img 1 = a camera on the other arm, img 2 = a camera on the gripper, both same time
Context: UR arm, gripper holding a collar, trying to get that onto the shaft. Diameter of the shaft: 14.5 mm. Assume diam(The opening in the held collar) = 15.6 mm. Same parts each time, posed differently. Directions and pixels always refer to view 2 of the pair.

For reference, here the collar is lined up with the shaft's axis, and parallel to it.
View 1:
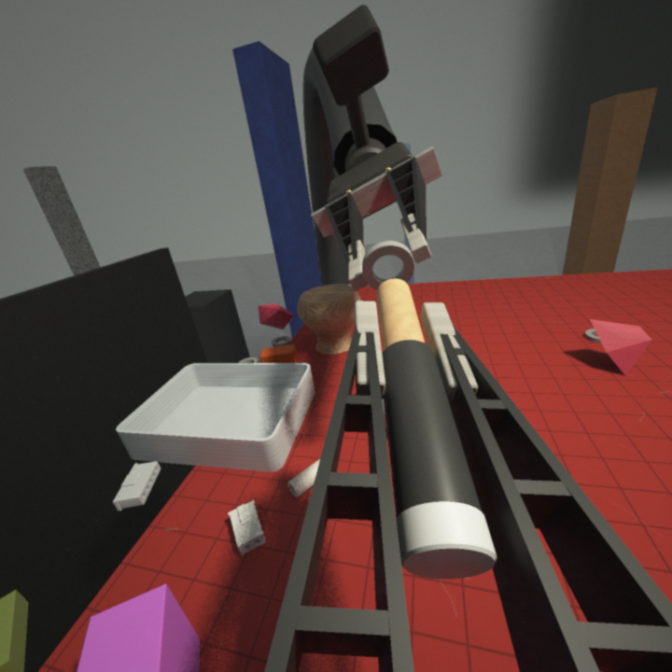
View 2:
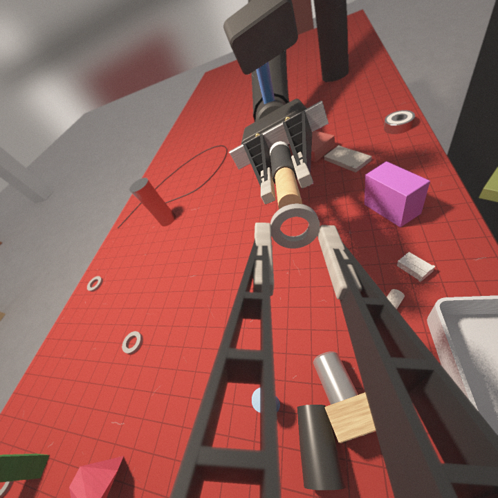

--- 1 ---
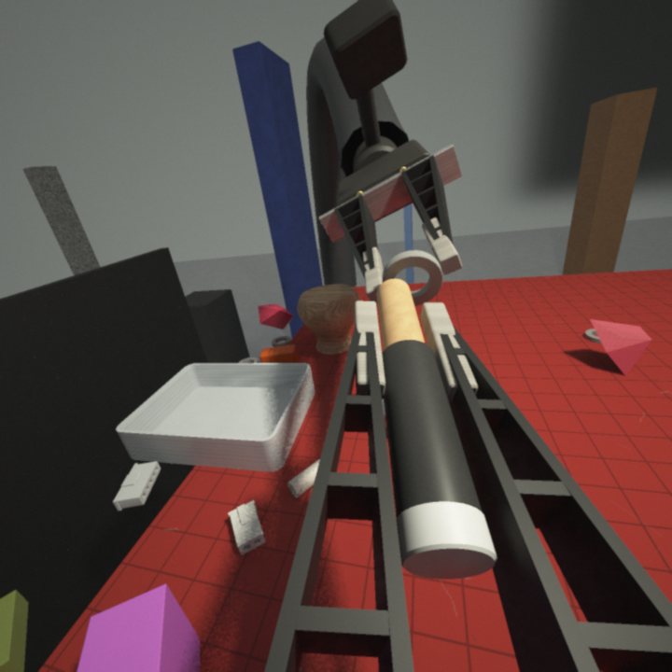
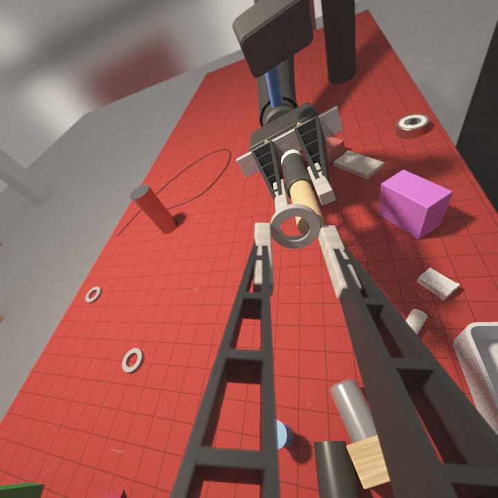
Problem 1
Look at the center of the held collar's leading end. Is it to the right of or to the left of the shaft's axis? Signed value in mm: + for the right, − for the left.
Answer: -8.3
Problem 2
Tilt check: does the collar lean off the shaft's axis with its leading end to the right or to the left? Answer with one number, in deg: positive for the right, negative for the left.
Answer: 4
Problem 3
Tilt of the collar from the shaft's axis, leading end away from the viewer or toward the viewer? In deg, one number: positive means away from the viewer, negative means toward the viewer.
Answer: 2
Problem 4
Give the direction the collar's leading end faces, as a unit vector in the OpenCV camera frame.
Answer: [0.14, -0.61, 0.78]

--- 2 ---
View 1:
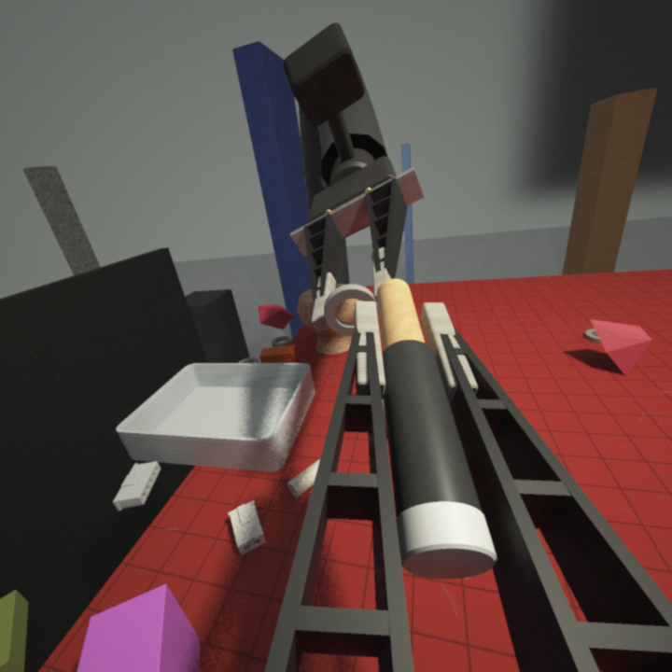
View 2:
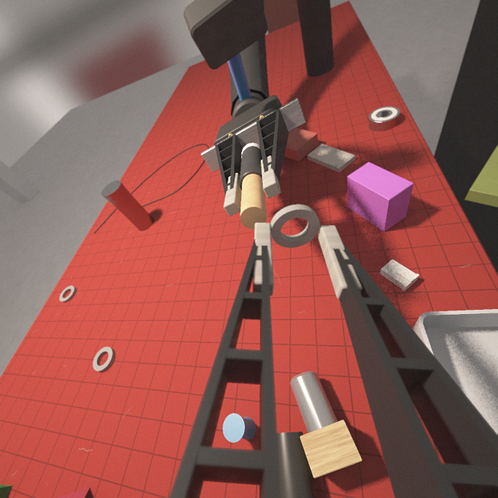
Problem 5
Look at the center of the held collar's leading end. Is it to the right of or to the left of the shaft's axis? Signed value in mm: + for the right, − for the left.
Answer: 20.9
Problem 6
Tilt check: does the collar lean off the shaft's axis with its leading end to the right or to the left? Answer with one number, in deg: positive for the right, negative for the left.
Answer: -5
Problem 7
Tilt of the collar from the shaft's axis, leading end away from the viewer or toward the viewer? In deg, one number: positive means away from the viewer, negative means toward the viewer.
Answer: -4
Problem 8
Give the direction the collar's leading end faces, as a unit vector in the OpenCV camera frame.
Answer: [-0.08, -0.68, 0.73]

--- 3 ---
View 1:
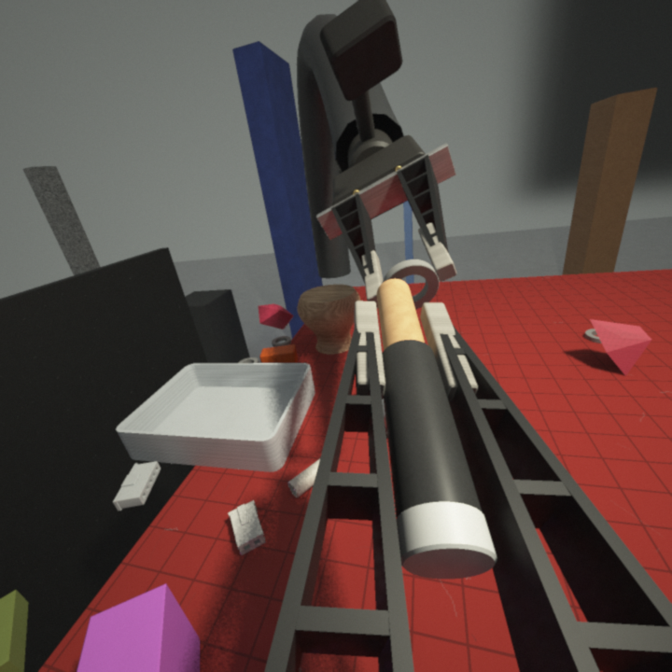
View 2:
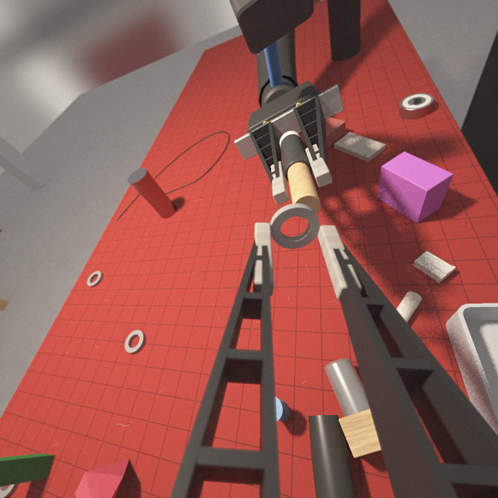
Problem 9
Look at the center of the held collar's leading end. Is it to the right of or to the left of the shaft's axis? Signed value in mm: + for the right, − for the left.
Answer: -8.8
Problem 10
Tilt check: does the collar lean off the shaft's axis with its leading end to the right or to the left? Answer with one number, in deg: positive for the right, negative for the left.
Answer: -5
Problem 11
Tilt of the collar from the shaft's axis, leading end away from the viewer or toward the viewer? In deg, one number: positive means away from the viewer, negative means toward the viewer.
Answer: 4
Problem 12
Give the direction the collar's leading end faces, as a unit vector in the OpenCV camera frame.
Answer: [-0.01, -0.60, 0.80]

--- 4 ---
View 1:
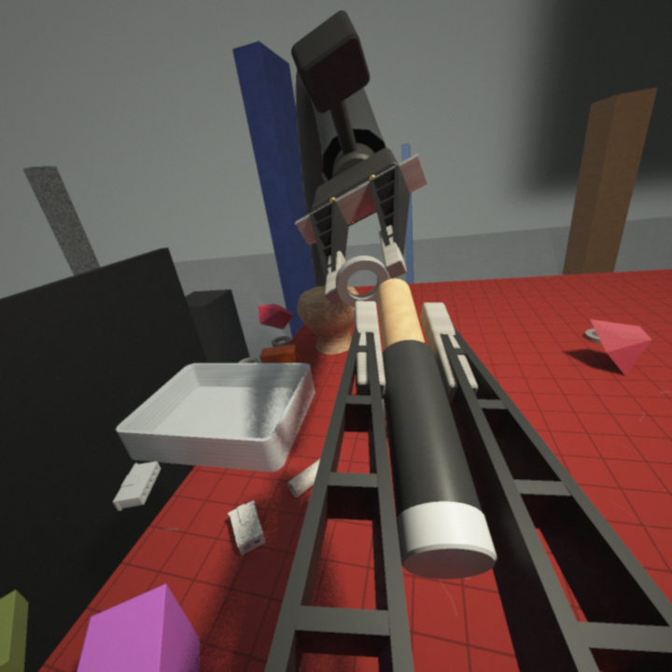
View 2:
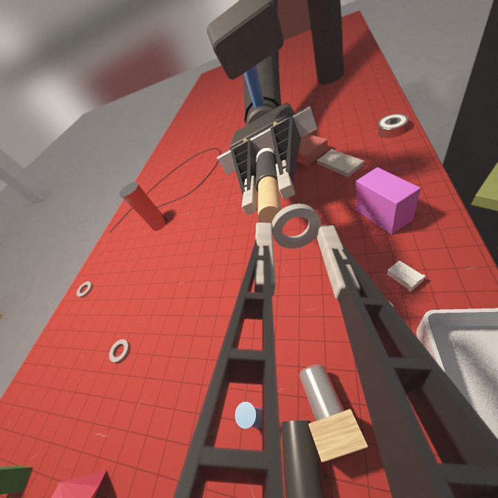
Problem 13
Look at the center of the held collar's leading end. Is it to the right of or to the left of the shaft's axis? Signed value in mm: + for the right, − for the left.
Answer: 13.0
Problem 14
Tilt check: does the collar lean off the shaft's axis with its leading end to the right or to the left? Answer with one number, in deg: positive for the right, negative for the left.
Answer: -8
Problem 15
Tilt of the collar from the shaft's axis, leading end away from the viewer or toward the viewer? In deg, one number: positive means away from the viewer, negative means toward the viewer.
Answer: -2
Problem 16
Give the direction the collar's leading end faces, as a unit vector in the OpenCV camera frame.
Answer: [-0.09, -0.63, 0.77]
